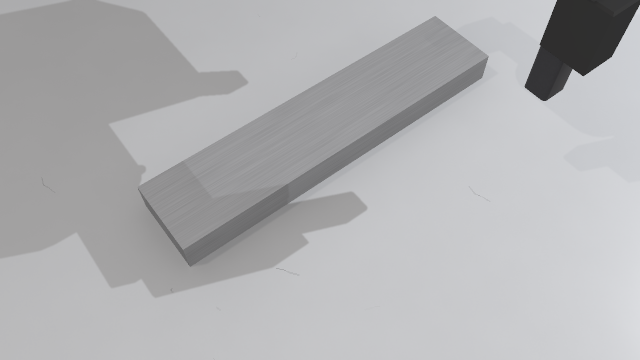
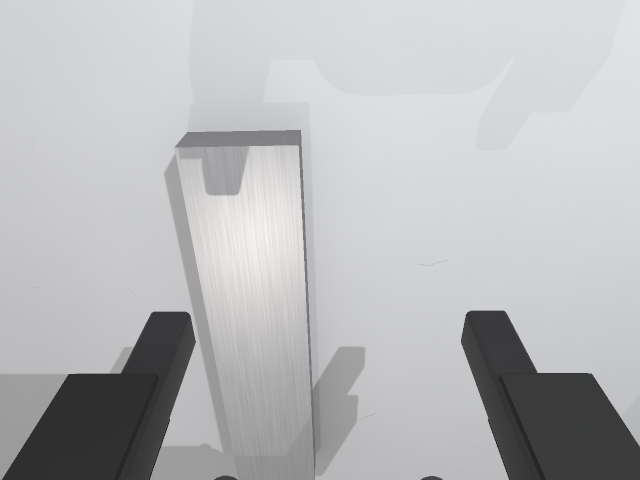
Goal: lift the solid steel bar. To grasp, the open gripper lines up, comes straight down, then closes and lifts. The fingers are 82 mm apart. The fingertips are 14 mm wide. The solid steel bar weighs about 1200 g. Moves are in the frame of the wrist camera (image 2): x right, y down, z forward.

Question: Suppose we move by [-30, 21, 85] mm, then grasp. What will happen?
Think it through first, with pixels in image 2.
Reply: Open fingertips: [180, 338] and [347, 337]
Their height above the table: 5 mm
Way in: clear.
The fingers overlap it by 13 mm from their tips.
Width at the pads: 43 mm
Once gripped, the pads press on it head-on.
Weight: about 1200 g
Center of mass: [263, 342], 1 mm horizontally from the middle of where it's gripped
The pads can hold that.
Answer: It's held firmly, and lifts cleanly.

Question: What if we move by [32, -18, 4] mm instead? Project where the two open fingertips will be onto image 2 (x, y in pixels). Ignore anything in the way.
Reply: [297, 269] and [560, 268]

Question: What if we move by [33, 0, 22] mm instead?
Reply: [302, 316] and [535, 315]

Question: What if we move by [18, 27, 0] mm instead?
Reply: [253, 415] and [523, 415]

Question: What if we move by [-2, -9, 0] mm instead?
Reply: [188, 298] and [457, 297]

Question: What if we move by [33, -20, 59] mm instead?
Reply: [306, 256] and [495, 255]

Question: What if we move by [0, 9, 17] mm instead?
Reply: [207, 345] and [447, 344]

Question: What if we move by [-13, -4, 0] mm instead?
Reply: [150, 315] and [420, 314]
